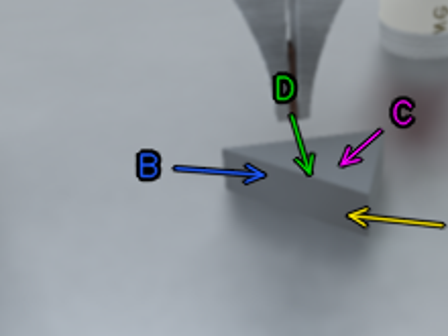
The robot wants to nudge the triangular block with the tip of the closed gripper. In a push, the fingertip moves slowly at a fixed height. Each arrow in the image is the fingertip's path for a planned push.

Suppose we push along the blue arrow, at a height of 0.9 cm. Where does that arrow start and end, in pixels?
From (175, 168) to (262, 175)

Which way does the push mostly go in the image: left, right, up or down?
right

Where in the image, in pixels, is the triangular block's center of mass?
(324, 176)

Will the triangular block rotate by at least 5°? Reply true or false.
false
